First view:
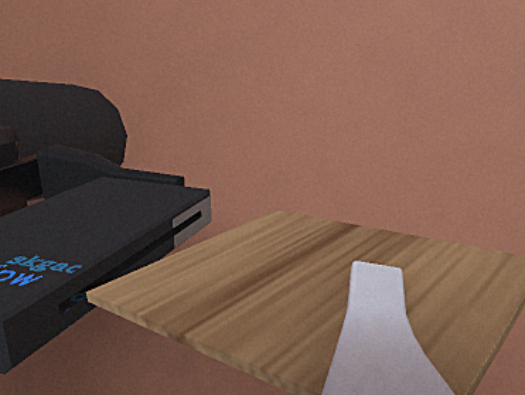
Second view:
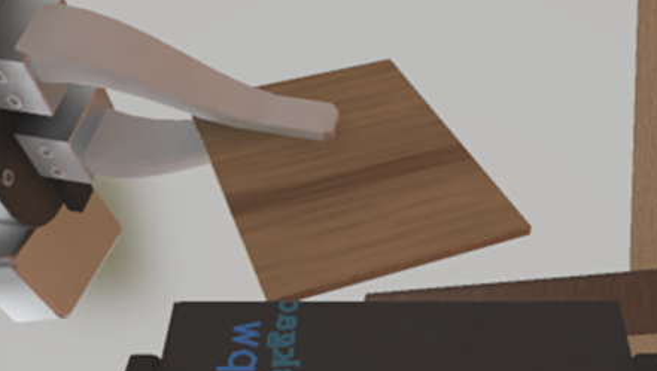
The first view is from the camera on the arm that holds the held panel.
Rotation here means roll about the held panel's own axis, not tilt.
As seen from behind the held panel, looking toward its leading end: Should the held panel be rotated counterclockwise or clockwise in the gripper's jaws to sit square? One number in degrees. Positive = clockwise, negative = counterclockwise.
3
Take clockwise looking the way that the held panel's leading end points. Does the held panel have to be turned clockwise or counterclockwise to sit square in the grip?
clockwise
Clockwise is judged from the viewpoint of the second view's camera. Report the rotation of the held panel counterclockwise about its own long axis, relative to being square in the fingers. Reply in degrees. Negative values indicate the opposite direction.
-3
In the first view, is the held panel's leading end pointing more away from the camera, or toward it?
away
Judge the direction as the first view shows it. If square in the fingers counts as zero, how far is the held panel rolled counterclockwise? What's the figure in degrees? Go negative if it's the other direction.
3
